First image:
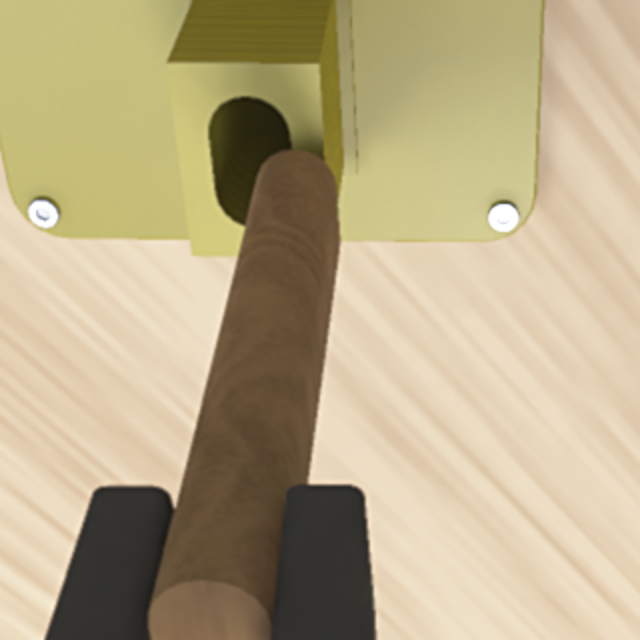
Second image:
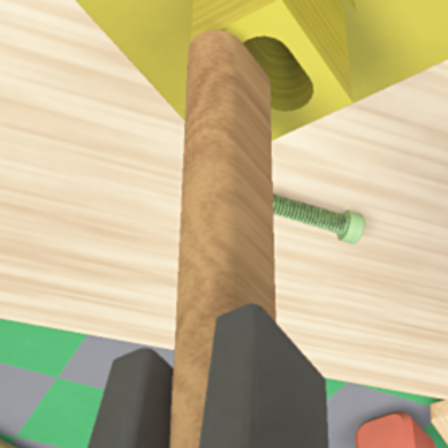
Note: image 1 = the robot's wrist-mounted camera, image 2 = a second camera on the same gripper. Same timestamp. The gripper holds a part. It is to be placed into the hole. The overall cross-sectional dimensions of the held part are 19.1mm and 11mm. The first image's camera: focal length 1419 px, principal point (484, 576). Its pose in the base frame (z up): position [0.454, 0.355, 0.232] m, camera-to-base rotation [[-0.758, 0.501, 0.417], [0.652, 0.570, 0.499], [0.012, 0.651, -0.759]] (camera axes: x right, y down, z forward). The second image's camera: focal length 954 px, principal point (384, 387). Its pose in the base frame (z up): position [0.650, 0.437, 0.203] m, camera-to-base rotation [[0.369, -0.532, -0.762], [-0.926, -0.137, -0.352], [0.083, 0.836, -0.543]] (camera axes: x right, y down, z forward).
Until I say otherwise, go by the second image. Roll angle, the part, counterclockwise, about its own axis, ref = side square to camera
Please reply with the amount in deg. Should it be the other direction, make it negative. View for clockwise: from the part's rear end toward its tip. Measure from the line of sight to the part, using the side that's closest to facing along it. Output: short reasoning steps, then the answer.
Across its tip, its midline runs from (206, 81) to (253, 57)
Square to the camera, that would run from (201, 67) to (258, 71)
So it's rolled about 36° counterclockwise
=> 36
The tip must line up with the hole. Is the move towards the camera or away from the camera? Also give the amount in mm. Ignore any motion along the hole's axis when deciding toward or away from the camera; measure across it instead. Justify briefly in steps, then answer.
The second image: tip at (229, 69), hole at (275, 75)
The first image: tip at (299, 214), hole at (252, 164)
Let g be the gap along the axis, d the offset away from the second image's camera, and s the offset to the right in the second image
s ≈ -8.8 mm
In the second image it looks -1.0 mm out along the axis: 0.63 g + 0.78 d + 0.03 s = -1.0
In the first image it looks 4.6 mm out along the axis: 0.43 g - 0.87 d - 0.22 s = 4.6
Solving: g = 1.6 mm, d = -2.3 mm
=> 2.3 mm away
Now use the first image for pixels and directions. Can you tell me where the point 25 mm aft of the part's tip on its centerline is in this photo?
(282, 305)
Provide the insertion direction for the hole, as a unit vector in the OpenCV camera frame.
[-0.01, -0.65, 0.76]
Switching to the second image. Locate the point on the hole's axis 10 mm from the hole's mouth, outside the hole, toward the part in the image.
(276, 109)
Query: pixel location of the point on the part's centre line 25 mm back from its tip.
(229, 160)
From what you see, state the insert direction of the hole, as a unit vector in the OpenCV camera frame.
[-0.08, -0.84, 0.54]
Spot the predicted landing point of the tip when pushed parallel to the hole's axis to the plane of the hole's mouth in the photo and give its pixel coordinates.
(230, 64)
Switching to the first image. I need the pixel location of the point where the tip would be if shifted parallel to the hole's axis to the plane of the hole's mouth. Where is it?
(300, 209)
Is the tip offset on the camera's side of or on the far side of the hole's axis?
Far side
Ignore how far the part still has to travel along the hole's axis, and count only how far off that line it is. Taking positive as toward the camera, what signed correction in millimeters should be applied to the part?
+4.7 mm
